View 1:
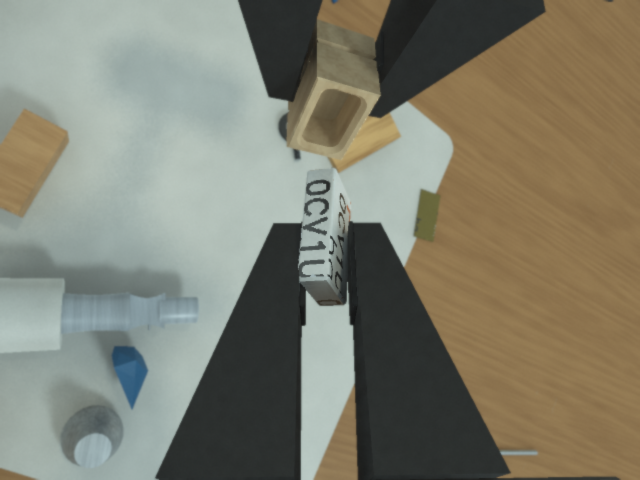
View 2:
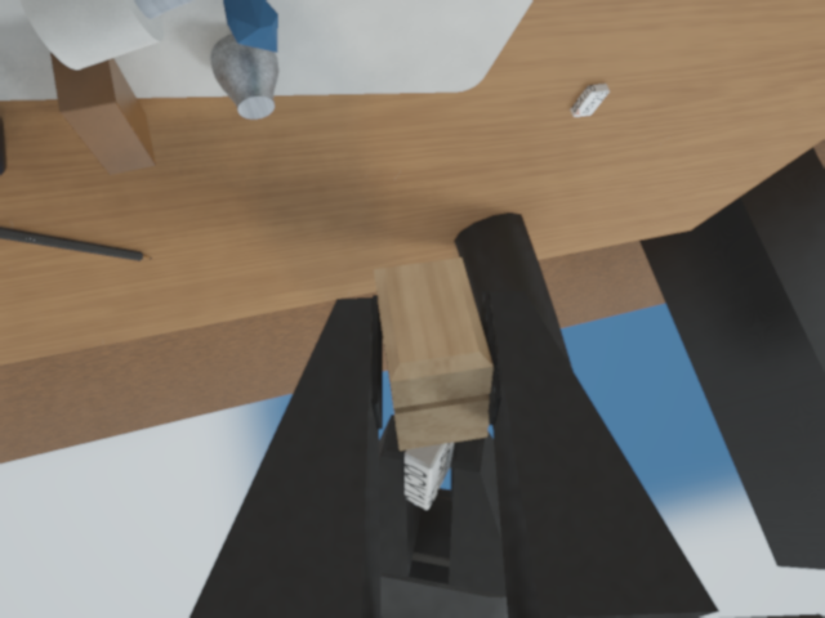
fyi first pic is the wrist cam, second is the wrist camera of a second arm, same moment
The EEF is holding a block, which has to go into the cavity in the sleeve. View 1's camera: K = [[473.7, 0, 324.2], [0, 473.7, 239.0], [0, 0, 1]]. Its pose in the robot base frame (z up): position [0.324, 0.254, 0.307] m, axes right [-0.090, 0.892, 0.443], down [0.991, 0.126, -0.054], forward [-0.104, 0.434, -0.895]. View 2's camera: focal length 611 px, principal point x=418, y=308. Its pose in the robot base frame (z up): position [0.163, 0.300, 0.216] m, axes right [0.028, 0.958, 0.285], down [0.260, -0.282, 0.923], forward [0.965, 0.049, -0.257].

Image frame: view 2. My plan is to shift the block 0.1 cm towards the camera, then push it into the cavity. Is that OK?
Not yet. Swing the block's tail end 3° right and 5° towards the camera, pivoting on its tip. Twist it 36° clockwise, as seen from its tail end. Then make that move, and slide it straight in.

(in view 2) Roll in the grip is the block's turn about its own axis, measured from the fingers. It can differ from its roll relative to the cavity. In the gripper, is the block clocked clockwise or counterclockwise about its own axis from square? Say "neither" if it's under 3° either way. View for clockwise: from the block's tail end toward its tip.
counterclockwise

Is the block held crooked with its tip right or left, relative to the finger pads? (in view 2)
right
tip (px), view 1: x=330, y=186
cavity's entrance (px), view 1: x=330, y=123
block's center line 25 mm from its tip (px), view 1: x=323, y=285
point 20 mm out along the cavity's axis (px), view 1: x=332, y=185
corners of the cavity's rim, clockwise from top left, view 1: x=324, y=90, x=364, y=101, x=335, y=152, x=299, y=143
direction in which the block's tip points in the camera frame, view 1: [0.06, -0.88, 0.46]
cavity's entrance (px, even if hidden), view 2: x=432, y=388
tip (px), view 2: x=433, y=432
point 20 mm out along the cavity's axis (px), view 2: x=434, y=439
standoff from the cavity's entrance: 1.9 cm
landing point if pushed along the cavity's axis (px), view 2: x=431, y=382
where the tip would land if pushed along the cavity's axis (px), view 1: x=328, y=127
